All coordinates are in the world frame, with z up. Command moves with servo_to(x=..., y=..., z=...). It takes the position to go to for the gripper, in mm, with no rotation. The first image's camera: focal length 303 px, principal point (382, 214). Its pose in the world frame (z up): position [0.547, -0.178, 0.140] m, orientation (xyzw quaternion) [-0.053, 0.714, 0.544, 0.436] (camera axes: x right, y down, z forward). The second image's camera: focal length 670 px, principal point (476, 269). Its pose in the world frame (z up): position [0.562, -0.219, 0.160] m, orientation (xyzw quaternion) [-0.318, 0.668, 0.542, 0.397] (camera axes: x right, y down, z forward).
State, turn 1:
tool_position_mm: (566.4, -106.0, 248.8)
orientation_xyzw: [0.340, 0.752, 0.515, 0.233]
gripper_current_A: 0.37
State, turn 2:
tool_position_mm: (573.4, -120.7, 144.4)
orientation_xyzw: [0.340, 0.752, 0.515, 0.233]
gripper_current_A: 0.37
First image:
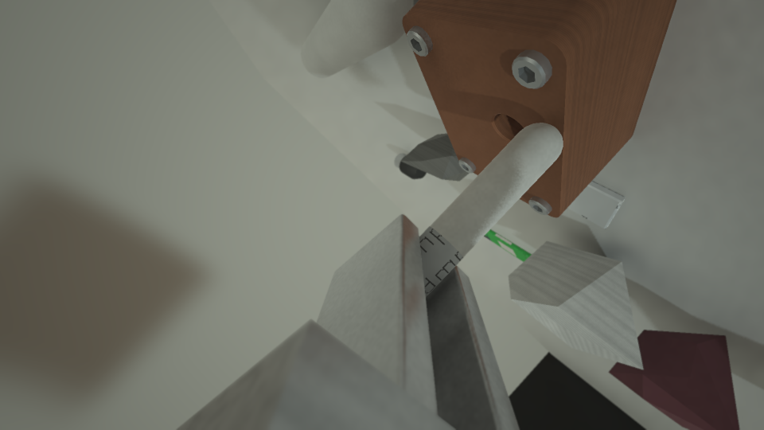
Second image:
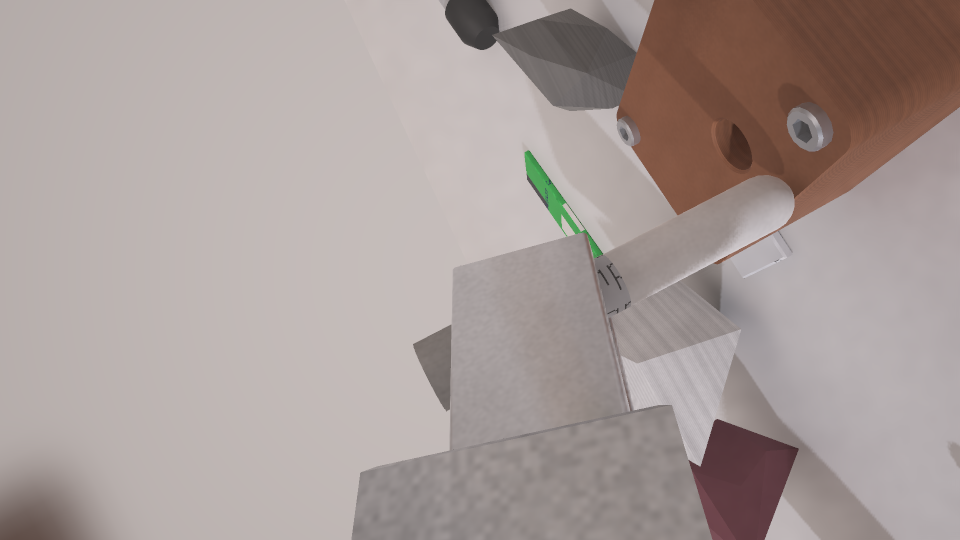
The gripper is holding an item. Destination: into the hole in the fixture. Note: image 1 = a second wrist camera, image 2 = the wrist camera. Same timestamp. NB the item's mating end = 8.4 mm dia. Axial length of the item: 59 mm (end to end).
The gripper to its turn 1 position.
servo_to(x=566.4, y=-106.0, z=248.8)

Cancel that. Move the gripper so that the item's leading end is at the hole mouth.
servo_to(x=584.8, y=-111.6, z=142.7)
